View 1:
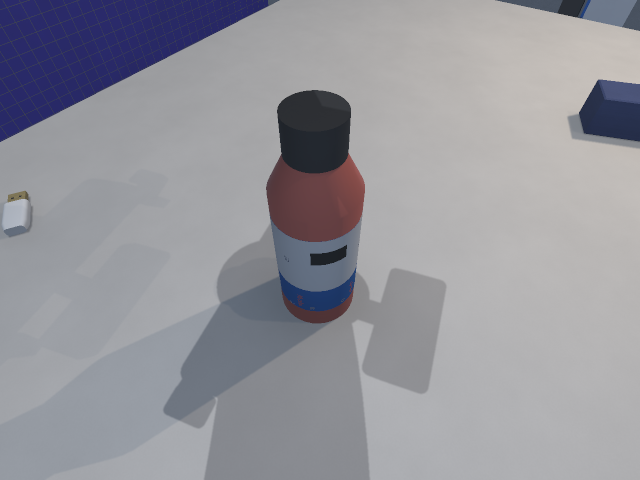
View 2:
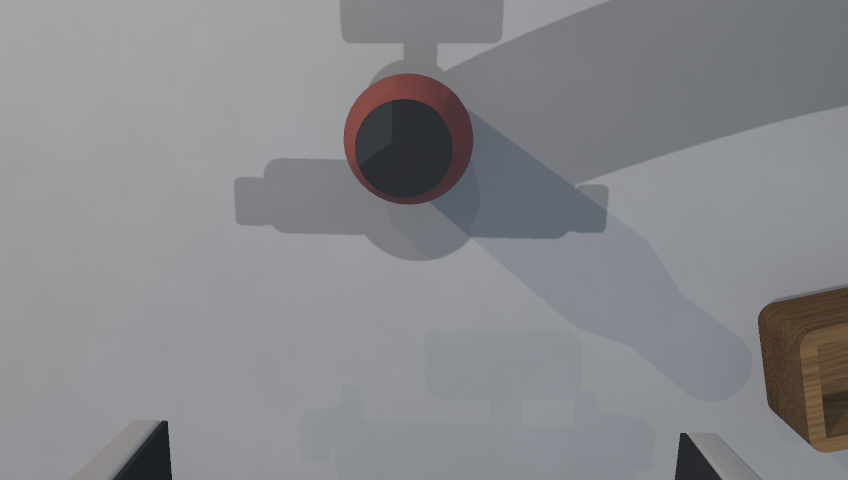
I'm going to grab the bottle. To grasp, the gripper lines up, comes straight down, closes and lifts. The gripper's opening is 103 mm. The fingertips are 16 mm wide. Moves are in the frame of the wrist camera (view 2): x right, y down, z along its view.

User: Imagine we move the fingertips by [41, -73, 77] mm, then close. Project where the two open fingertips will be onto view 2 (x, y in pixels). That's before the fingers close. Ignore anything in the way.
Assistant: [392, 152] and [708, 159]

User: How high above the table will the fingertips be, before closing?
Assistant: 103 mm

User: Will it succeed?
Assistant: No.

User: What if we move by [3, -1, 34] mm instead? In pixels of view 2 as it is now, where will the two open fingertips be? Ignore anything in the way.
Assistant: [237, 408] and [636, 417]

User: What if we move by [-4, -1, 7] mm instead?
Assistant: [167, 438] and [645, 450]

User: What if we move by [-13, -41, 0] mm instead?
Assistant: [106, 253] and [610, 264]

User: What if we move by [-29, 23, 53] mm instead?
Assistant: [144, 470] and [500, 479]
